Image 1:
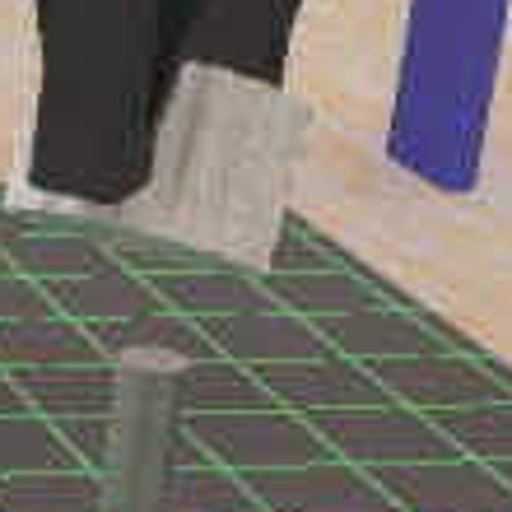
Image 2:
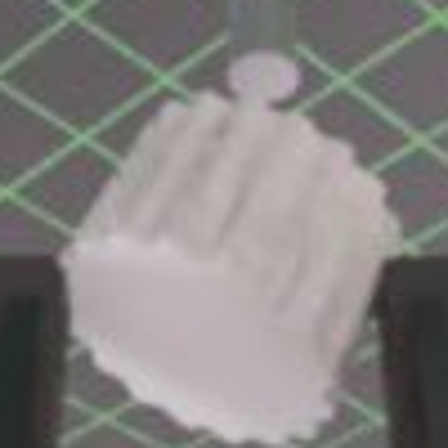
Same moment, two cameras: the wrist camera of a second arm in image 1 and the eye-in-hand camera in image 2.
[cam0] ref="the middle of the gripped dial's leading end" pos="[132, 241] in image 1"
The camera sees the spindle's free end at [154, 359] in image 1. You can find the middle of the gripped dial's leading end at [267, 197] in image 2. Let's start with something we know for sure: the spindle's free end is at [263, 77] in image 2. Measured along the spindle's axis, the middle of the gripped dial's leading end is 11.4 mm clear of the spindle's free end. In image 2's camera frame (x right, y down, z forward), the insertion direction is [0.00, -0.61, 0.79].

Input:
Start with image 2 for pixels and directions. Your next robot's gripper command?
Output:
Swing the gripped dial's tail end 24 degrees right, pivoting on its leading end. Shift the gripped dial 4 mm to the near side. Then slide it straight on.
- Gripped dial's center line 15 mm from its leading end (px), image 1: [174, 93]
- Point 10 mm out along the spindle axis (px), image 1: [168, 263]
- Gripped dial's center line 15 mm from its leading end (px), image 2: [196, 329]
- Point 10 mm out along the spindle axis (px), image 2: [265, 158]
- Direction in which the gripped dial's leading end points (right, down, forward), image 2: [0.41, -0.56, 0.72]
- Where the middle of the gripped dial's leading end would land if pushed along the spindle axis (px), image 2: [264, 104]
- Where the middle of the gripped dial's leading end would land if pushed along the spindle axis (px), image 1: [117, 350]

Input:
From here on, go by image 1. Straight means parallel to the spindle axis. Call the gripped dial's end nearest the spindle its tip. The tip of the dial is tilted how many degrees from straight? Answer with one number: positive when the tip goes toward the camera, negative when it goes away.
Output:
+23°

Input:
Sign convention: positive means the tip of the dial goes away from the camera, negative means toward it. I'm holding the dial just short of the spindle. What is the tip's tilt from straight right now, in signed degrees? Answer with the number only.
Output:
-23
